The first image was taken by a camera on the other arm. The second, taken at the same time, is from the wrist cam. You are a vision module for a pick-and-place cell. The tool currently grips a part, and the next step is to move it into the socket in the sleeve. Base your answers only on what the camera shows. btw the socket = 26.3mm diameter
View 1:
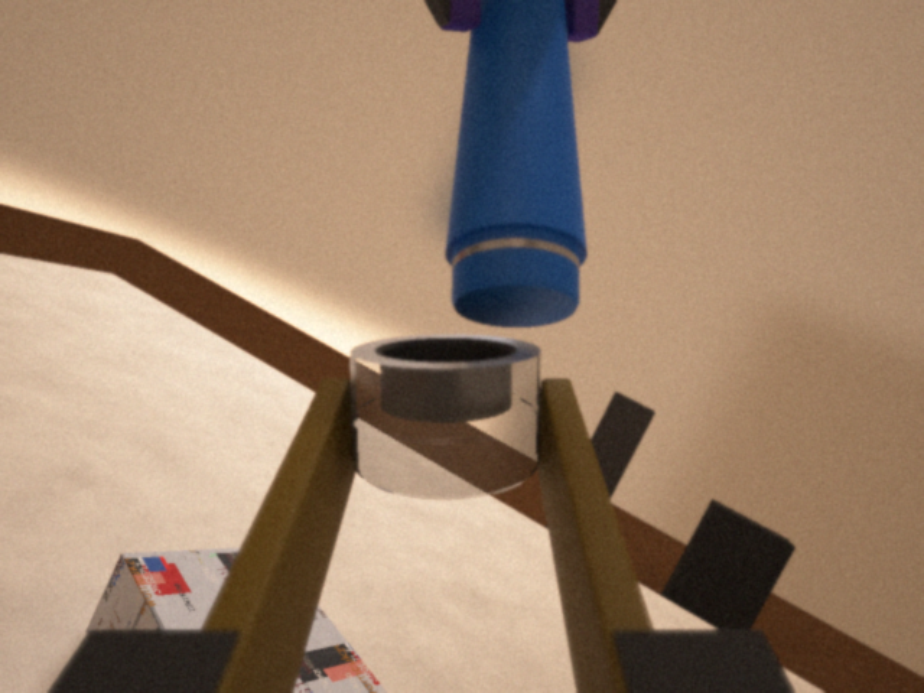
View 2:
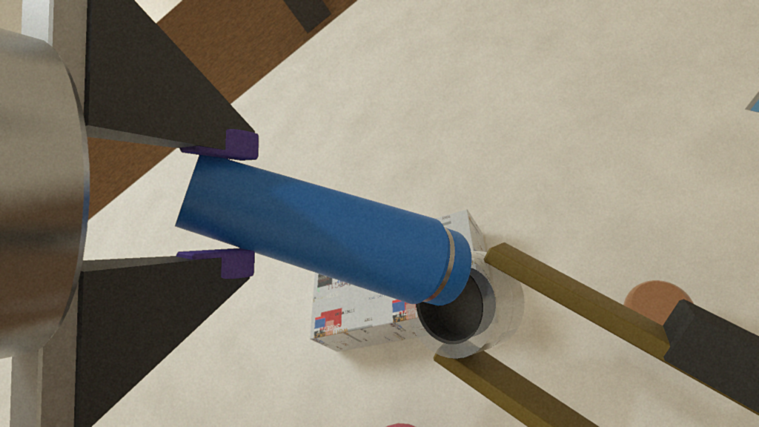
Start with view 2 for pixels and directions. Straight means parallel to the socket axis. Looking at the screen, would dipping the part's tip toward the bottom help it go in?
No

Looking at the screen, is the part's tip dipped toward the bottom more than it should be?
Yes

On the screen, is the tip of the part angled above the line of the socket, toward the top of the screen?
No

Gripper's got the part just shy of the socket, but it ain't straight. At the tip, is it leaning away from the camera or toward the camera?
Toward

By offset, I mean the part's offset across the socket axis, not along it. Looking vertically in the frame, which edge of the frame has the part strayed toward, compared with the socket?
The top edge

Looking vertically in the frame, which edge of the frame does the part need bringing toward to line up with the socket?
The bottom edge

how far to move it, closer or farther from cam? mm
farther, 7.0 mm

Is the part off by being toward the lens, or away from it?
Toward the lens, 7.0 mm.
